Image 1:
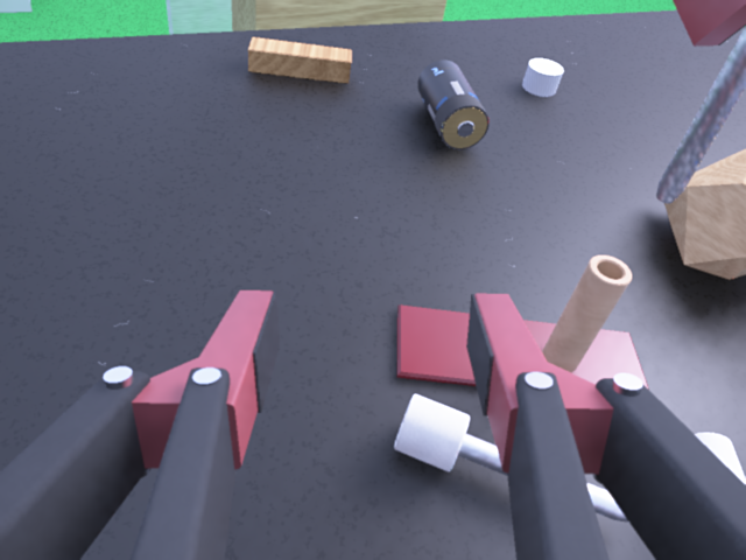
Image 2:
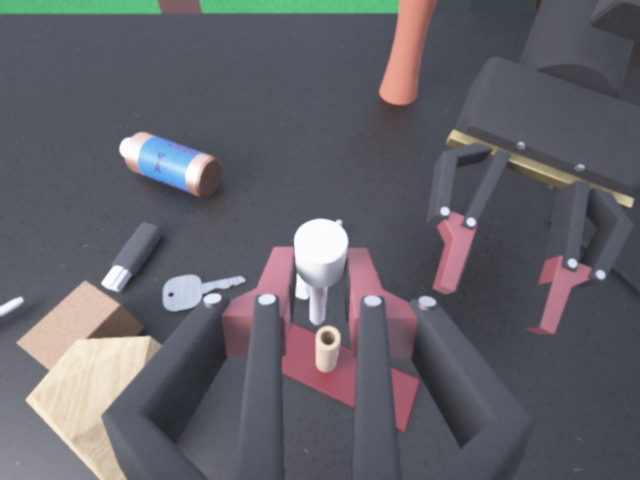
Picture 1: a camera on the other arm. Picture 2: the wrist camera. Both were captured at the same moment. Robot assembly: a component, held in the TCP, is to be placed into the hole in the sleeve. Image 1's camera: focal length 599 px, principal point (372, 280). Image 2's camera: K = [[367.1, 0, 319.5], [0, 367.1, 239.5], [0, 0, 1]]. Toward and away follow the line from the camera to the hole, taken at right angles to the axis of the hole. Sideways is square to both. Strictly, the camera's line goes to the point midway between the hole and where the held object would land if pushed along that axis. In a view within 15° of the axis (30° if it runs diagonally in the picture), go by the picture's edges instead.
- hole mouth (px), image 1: (610, 269)
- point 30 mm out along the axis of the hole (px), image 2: (330, 316)
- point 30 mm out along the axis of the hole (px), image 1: (655, 191)
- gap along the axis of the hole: 26.2 mm
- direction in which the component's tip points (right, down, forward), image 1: [-0.12, 0.70, 0.70]
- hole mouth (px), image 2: (328, 337)
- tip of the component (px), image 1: (664, 198)
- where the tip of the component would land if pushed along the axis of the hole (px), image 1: (625, 264)
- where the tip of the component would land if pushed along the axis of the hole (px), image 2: (316, 338)
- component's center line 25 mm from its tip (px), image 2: (318, 298)
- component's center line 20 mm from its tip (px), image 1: (699, 137)
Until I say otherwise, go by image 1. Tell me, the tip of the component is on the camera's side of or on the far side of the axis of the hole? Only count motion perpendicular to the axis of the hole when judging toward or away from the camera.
far side
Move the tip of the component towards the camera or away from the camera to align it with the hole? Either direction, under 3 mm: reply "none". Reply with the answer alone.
towards
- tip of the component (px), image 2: (317, 320)
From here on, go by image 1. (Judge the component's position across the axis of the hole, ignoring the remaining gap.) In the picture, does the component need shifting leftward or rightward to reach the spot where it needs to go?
It needs shifting leftward.
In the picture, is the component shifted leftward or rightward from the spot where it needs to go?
It's shifted rightward.
